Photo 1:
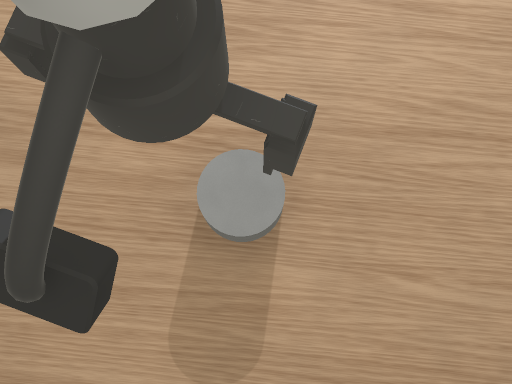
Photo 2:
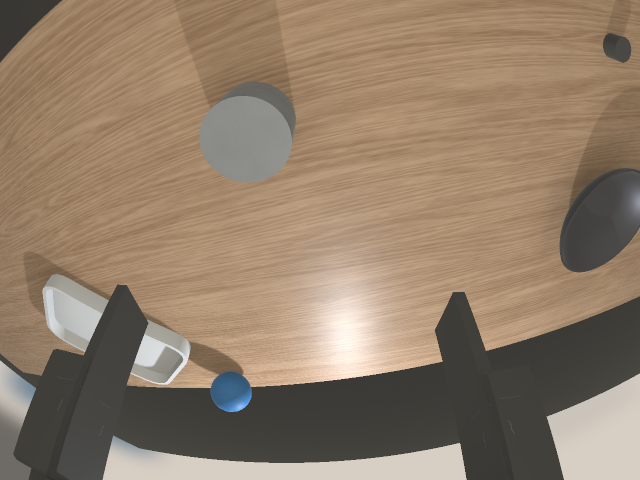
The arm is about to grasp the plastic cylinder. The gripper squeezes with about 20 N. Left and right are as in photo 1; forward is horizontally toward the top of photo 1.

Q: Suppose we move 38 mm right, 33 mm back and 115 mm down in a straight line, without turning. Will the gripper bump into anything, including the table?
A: No
